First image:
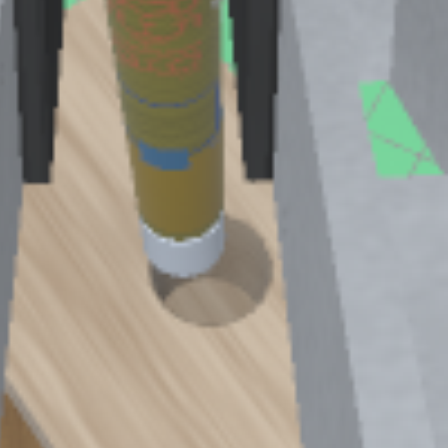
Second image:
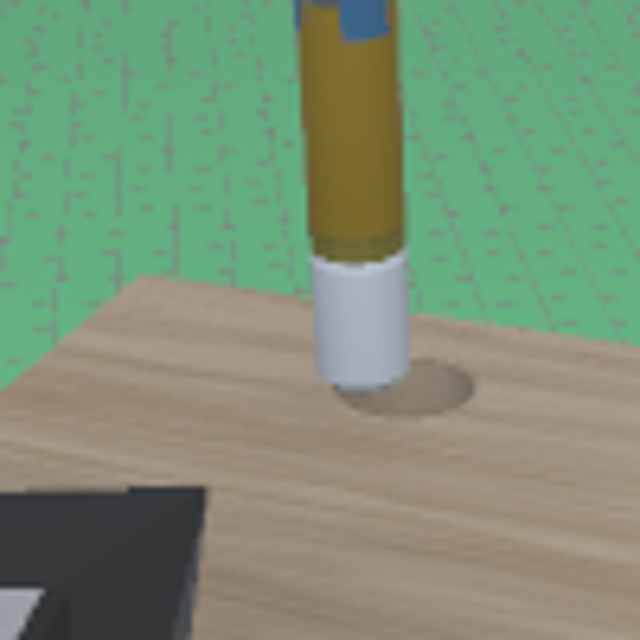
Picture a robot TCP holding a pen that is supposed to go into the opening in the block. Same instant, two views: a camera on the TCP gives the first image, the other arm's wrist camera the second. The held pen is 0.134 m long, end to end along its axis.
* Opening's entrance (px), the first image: x=211, y=267
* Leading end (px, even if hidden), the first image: x=184, y=241
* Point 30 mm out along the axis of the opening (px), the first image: x=214, y=171
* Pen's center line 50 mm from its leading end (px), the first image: x=167, y=50
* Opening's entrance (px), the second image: x=406, y=384
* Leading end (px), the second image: x=364, y=375
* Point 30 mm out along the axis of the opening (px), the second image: x=401, y=76
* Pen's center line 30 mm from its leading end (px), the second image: x=349, y=67
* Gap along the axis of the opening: 0.08 cm
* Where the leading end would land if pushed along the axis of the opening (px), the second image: x=364, y=382
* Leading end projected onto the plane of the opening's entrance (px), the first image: x=184, y=243
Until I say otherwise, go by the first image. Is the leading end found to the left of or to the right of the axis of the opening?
Left
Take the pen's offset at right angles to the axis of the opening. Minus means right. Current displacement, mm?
2.9 mm
